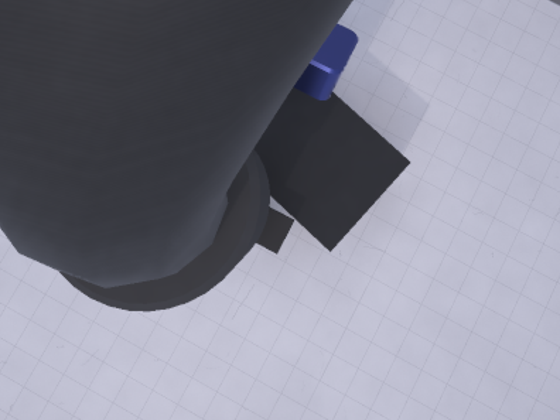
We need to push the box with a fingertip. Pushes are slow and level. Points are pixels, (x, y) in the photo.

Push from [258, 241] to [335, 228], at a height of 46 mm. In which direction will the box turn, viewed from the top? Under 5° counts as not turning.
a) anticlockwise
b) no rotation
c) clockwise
a
